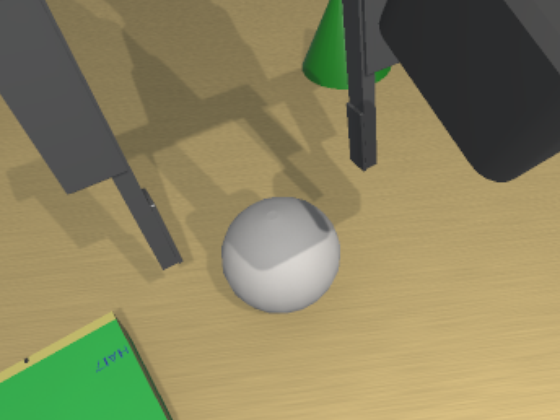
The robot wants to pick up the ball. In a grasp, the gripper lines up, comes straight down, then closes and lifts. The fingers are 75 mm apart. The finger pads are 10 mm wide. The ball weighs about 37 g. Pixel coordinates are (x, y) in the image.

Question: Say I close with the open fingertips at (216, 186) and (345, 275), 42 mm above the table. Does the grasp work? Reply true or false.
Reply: false
